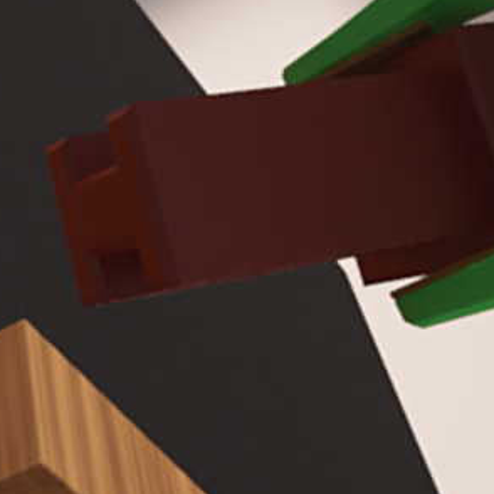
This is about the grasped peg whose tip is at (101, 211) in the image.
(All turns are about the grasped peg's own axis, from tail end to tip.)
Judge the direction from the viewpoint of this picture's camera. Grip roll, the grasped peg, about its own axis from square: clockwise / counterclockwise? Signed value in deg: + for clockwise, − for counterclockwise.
18

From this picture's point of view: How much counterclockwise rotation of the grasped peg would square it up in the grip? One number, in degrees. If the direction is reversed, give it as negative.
18

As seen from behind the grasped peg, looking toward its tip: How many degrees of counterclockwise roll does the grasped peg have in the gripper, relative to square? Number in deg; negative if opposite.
18

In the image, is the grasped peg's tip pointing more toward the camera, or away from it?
Toward
